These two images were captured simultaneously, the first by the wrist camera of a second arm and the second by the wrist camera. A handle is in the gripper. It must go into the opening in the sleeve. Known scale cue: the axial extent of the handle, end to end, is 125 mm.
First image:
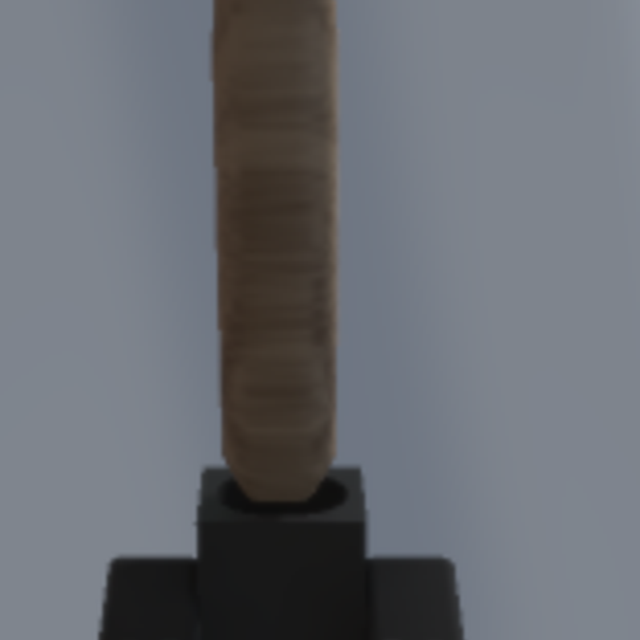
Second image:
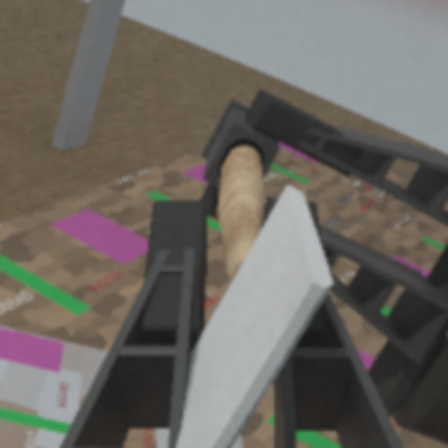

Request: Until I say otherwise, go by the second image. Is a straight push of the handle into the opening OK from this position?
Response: Yes. It's lined up and straight, so slide it straight in.
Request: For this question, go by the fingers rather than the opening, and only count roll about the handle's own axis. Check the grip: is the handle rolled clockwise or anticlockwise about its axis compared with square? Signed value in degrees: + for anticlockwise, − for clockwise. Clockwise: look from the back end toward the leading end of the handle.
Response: -28
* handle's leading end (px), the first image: (279, 491)
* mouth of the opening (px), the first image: (281, 493)
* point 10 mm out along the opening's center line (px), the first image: (282, 396)
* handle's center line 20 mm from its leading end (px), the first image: (277, 292)
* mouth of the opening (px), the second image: (241, 163)
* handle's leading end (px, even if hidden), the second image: (241, 164)
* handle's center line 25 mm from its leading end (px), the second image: (241, 187)
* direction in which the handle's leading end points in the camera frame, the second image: [0.04, -0.30, 0.95]
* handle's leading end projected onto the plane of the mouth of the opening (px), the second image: (241, 164)
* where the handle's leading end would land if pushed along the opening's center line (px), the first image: (279, 493)
